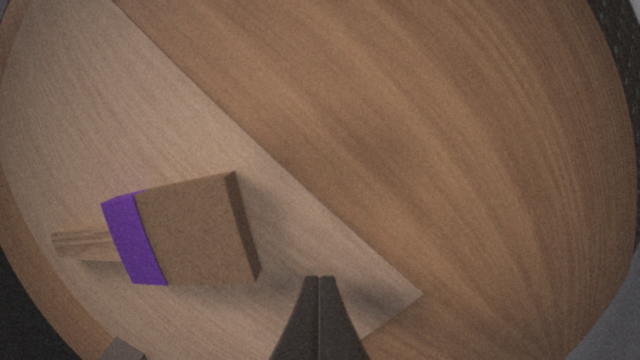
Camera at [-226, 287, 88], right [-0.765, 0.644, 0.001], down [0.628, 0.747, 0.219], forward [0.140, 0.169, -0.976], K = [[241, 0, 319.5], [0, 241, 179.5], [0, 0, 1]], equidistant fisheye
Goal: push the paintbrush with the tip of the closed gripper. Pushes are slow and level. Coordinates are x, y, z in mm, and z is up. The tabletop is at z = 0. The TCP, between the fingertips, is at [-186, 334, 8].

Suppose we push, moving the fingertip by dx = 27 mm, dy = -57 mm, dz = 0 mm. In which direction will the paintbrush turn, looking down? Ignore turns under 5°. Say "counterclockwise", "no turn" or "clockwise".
counterclockwise

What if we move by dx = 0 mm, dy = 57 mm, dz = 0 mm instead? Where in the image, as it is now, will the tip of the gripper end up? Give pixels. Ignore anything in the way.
[390, 345]

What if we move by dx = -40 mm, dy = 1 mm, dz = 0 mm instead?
[403, 228]

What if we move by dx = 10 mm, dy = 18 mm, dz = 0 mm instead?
[327, 319]

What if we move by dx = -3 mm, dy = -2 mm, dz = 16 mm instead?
[323, 305]
